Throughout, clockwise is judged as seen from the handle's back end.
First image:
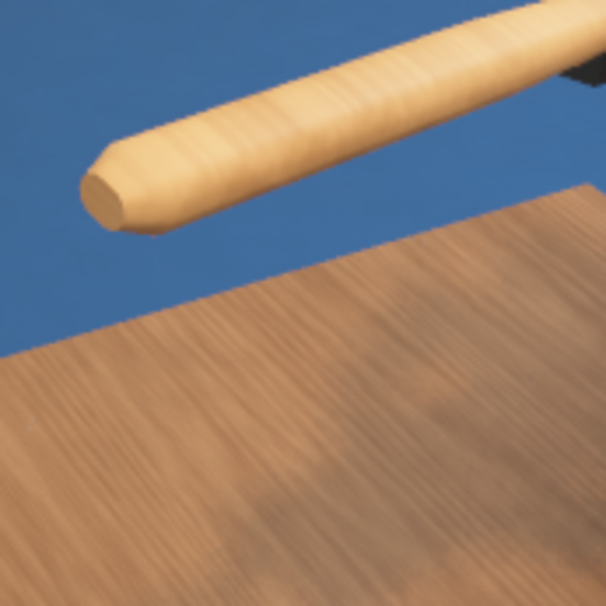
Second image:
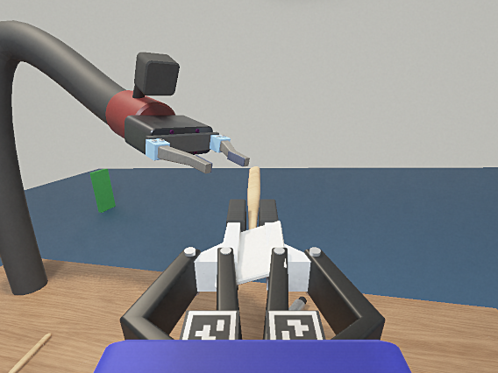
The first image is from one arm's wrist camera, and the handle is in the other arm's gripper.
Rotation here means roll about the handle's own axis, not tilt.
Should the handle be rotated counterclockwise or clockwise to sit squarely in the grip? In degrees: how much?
19° clockwise
